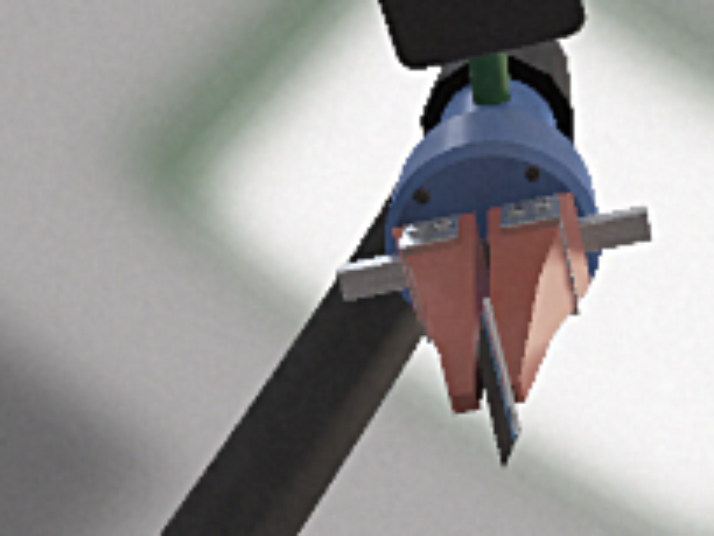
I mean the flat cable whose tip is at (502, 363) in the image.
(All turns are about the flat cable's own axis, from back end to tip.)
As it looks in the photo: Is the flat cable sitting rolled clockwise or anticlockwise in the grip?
Anticlockwise
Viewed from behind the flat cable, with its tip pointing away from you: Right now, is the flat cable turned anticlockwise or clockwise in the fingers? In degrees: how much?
5 degrees clockwise
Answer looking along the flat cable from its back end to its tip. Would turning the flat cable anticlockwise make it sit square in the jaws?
Yes
